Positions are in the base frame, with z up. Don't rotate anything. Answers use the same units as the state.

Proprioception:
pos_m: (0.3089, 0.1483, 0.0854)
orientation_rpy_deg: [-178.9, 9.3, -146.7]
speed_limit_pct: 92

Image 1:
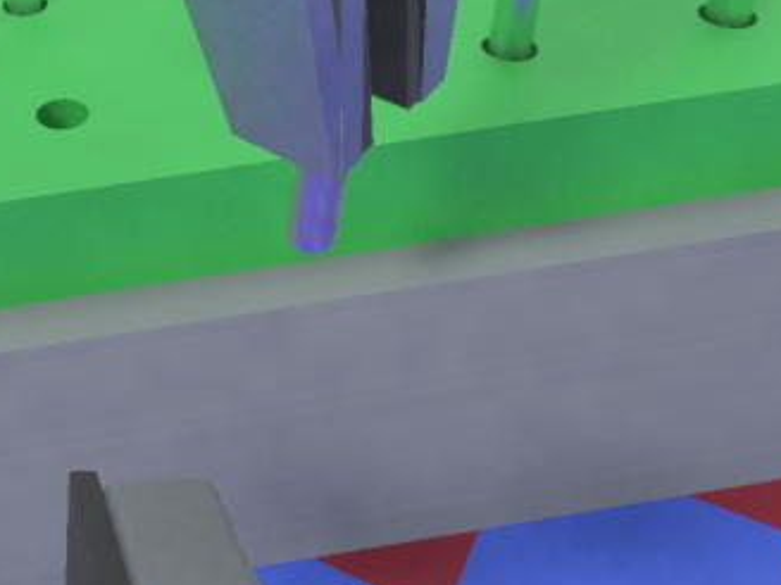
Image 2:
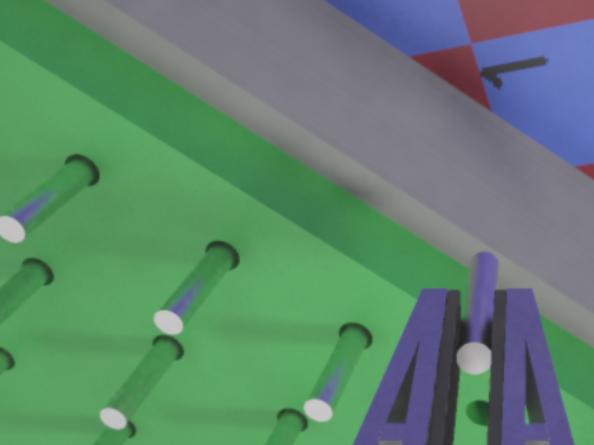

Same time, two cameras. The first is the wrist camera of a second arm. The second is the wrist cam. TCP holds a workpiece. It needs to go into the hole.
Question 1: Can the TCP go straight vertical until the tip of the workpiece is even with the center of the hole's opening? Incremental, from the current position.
(0.0000, 0.0000, -0.0042)
